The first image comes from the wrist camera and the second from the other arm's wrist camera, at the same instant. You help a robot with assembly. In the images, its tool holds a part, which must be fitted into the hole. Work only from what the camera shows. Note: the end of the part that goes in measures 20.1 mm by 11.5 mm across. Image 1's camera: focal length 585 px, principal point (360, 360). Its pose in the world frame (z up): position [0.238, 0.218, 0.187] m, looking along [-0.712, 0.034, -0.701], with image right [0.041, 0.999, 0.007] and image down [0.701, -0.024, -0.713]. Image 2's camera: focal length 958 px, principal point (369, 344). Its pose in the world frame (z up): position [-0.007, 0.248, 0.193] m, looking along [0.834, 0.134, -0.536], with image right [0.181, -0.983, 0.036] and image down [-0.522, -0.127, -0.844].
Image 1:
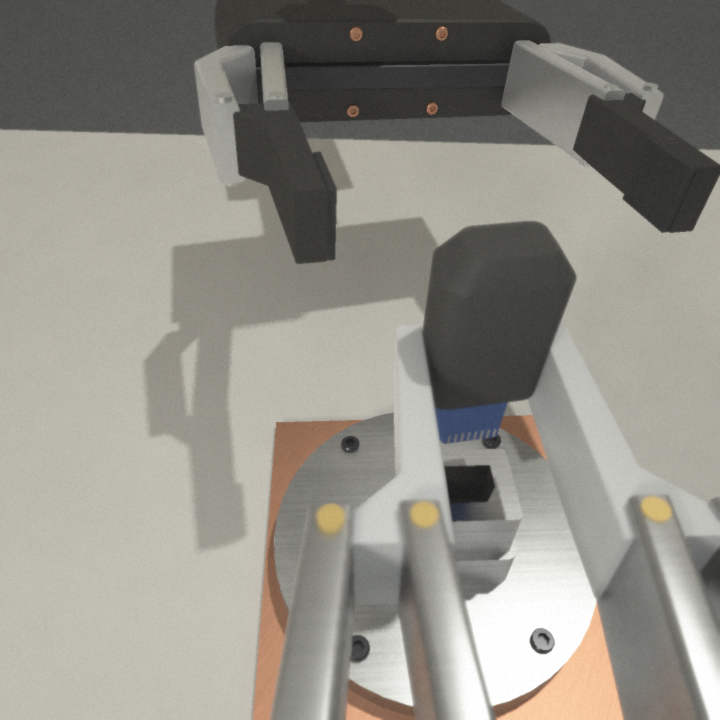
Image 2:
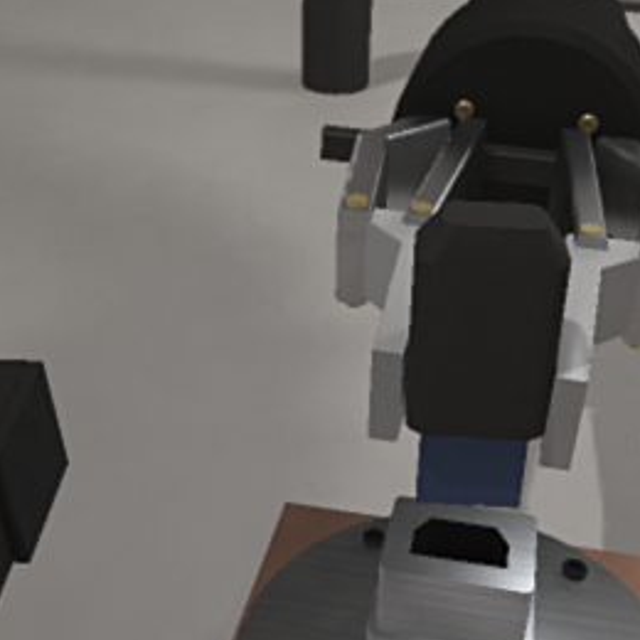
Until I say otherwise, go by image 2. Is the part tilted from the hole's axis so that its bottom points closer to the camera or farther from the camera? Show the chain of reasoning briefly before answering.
If it were straight, the part would be seen about 50° from end-on
It's seen about 52° from end-on
Its upper end leans 52 - 50 = 2° farther from the camera, so its bottom points closer to the camera
Answer: closer
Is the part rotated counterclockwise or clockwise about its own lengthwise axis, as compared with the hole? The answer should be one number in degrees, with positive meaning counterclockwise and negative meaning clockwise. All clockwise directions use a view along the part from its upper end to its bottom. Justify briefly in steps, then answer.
Across its bottom, its midline runs from (416, 485) to (516, 490)
Matched to the hole, that would run from (416, 481) to (516, 494)
So it's rolled about 8° counterclockwise
Answer: 8
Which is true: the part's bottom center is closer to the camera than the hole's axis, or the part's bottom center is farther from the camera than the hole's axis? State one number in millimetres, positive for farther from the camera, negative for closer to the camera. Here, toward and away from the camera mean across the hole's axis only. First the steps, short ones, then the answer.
Image 2: bottom at (466, 487), hole at (460, 541)
Image 1: bottom at (463, 423), hole at (457, 483)
Let g be the gap along the axis, d the offset away from image 2's camera, and s the offset to the right in image 2
s ≈ -0.2 mm
In image 2 it looks 10.5 mm out along the axis: 0.73 g + 0.69 d = 10.5
In image 1 it looks 15.7 mm out along the axis: 0.57 g - 0.77 d - 0.29 s = 15.7
Solving: g = 19.8 mm, d = -5.7 mm
Answer: -5.7
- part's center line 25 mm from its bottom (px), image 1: (480, 359)
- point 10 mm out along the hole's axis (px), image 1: (462, 463)
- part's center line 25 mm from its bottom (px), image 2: (477, 381)
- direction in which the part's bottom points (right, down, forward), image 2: [-0.03, 0.87, 0.49]
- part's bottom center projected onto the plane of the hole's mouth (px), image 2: (457, 559)
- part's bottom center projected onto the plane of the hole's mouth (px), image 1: (454, 467)
